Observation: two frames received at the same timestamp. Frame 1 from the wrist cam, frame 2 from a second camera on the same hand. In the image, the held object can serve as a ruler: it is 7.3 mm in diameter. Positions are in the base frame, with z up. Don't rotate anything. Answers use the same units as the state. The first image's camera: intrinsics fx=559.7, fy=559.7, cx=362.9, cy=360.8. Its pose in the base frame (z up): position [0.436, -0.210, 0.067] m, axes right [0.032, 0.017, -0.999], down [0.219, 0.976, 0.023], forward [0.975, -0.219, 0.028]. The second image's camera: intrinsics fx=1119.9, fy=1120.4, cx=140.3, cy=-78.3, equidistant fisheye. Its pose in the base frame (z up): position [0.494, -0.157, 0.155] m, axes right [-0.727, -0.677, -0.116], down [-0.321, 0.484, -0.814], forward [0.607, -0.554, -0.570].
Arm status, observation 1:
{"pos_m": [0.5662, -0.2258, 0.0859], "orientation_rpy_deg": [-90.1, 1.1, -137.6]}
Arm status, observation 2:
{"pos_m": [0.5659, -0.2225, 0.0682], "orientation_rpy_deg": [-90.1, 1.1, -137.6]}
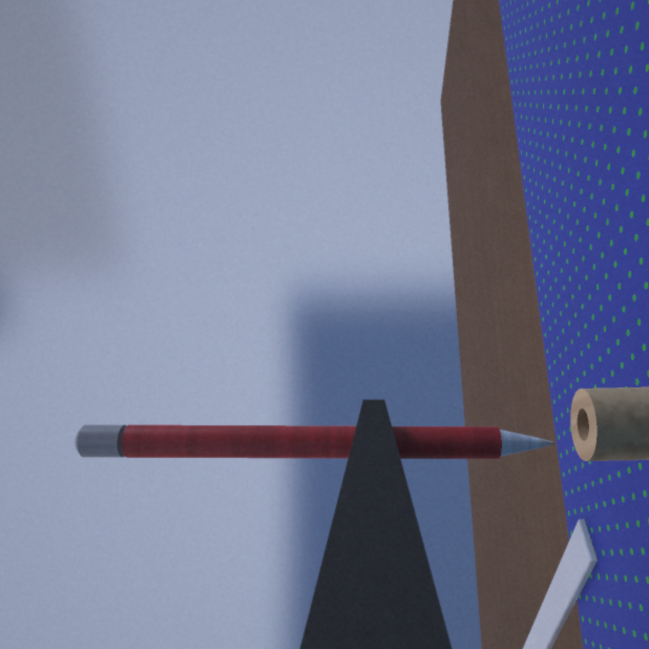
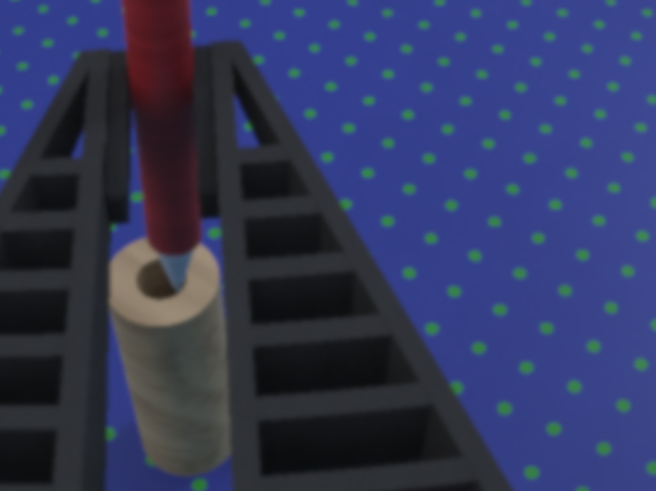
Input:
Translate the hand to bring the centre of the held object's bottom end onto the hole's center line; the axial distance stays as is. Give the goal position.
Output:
[0.5750, -0.2275, 0.0682]

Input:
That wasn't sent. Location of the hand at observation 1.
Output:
[0.5662, -0.2258, 0.0859]
